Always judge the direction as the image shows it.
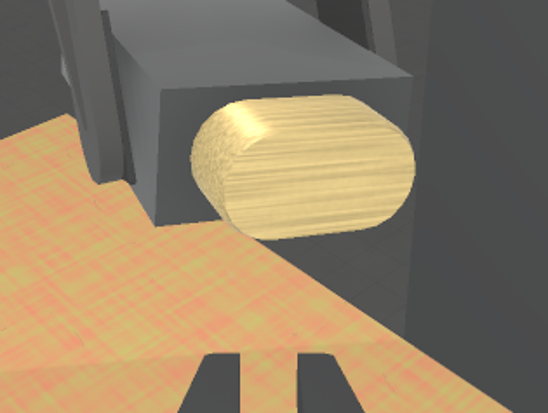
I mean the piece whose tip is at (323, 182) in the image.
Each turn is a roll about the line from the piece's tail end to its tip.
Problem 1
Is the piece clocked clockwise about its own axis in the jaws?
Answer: Yes
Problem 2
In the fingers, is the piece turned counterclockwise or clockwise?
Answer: Clockwise
